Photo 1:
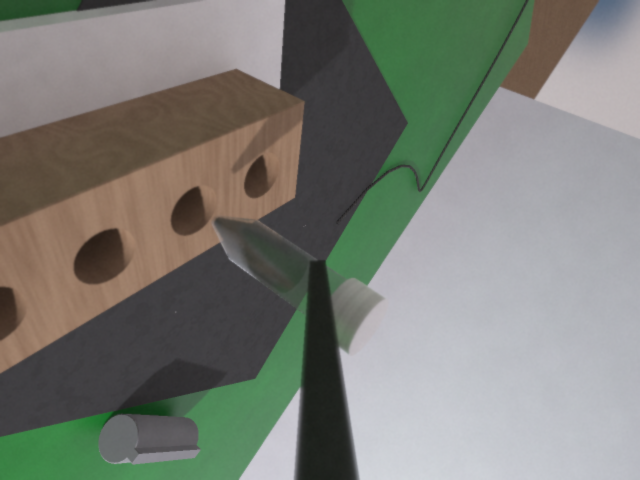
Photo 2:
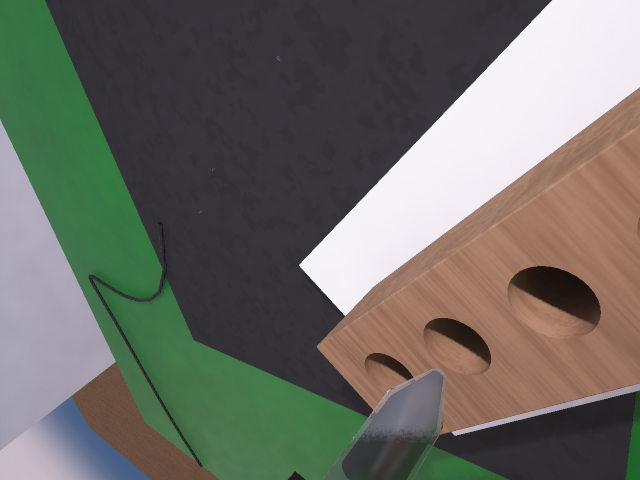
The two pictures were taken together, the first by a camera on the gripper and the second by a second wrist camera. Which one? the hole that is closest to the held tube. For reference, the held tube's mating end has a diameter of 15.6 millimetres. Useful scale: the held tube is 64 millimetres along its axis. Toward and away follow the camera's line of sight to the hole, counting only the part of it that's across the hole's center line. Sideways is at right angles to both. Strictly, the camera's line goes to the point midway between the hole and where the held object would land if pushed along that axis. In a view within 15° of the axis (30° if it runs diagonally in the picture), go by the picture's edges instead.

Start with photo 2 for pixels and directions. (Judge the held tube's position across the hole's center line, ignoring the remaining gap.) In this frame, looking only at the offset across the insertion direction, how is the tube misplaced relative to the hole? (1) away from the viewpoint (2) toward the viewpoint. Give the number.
1

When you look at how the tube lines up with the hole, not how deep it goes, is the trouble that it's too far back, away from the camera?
Yes

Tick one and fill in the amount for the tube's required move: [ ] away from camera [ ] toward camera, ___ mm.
Toward camera, 1.6 mm
